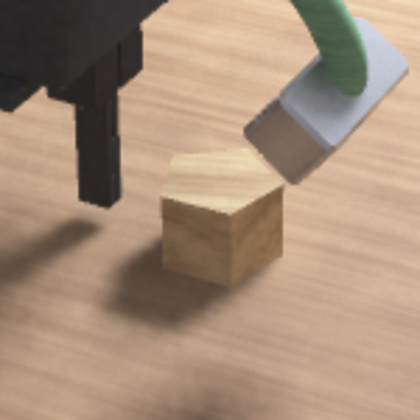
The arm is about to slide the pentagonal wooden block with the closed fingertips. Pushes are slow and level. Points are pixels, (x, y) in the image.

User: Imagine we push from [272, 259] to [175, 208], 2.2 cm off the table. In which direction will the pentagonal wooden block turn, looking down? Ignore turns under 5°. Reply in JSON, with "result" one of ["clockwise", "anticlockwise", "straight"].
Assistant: {"result": "clockwise"}
